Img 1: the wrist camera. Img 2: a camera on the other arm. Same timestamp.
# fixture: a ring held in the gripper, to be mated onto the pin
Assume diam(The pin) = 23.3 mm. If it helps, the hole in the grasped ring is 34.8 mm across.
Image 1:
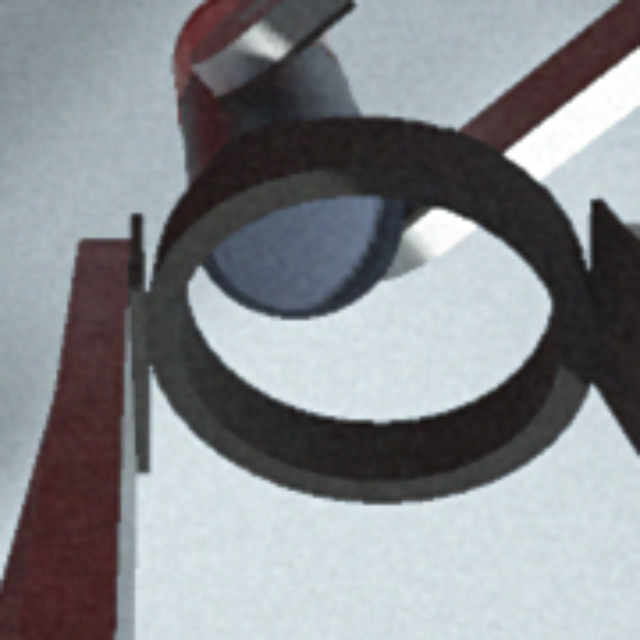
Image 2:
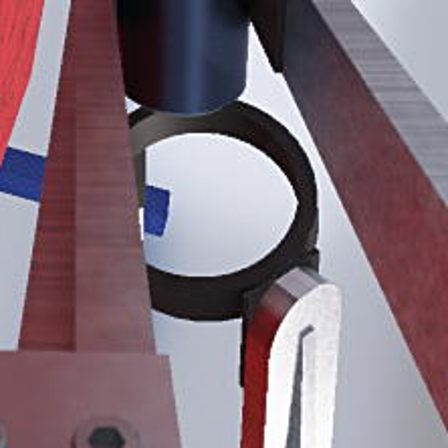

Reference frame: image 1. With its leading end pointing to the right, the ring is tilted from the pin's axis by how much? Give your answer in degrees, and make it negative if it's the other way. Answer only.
13
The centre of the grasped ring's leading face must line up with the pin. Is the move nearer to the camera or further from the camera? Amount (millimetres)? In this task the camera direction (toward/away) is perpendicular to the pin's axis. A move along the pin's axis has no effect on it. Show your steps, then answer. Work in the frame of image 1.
Image 1: leading end at (365, 289), pin at (297, 226)
Image 2: leading end at (196, 184), pin at (177, 85)
Let g be the gap along the axis, d the offset away from image 1's camera, and s the offset to the right in image 1
s ≈ 4.5 mm
In image 1 it looks 7.5 mm out along the axis: 0.33 g + 0.94 d - 0.04 s = 7.5
In image 2 it looks 17.1 mm out along the axis: 0.85 g - 0.26 d + 0.47 s = 17.1
Solving: g = 18.2 mm, d = 1.8 mm
=> nearer, 1.8 mm
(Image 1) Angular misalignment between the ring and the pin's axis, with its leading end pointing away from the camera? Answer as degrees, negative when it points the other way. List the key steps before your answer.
If it were straight, the ring would be seen about 22° from end-on
It's seen about 39° from end-on
Its rear end leans 39 - 22 = 17° further from the camera, so its leading end points nearer to the camera
=> -17
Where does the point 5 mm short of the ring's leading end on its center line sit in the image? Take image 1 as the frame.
(364, 323)
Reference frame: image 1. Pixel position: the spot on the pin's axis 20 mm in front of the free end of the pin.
(316, 293)
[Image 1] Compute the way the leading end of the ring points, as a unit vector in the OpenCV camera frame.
[0.20, -0.54, 0.82]
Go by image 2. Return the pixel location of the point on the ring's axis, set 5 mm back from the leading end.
(198, 200)
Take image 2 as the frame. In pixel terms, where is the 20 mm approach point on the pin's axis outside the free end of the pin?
(175, 179)
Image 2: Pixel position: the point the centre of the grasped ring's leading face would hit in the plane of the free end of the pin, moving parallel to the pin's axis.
(199, 96)
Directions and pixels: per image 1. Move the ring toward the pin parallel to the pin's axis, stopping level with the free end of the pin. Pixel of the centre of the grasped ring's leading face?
(342, 229)
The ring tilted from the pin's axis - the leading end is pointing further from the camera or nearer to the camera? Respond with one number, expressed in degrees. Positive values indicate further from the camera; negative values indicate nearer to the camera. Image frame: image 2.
-19
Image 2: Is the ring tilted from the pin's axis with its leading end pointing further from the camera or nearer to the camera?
nearer
